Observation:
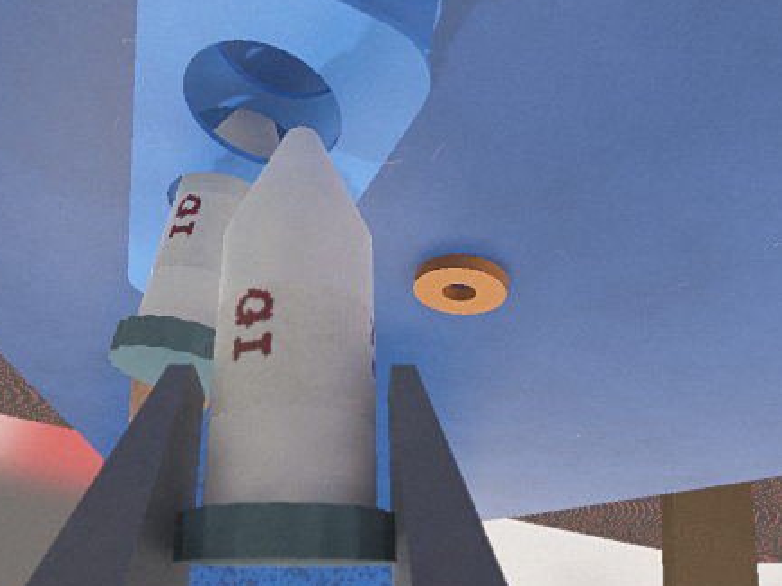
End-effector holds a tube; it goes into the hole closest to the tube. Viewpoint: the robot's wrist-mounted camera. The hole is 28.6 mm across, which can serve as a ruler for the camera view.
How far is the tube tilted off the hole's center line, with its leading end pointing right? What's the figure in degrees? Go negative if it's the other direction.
-9

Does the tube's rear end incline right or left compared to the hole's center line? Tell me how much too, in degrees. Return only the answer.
Right, 9 degrees

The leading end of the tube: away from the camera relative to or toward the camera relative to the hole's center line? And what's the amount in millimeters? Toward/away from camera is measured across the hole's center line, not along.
Away, 0.8 mm
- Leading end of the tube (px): [302, 139]
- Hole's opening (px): [263, 111]
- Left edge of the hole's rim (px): [183, 83]
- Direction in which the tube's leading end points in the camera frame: [0.00, -0.94, 0.34]
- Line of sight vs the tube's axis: 48 degrees
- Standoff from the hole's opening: 2.4 mm
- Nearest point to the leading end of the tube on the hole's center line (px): [260, 121]
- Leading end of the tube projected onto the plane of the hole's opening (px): [304, 129]
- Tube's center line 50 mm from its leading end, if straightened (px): [240, 397]
